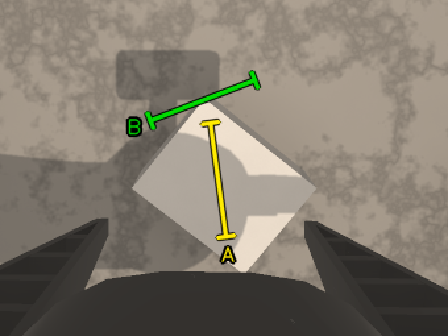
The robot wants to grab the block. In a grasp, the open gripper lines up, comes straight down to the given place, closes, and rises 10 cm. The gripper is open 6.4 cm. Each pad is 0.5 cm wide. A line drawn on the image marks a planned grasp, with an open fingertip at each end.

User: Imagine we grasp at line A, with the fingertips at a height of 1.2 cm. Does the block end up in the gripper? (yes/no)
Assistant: no
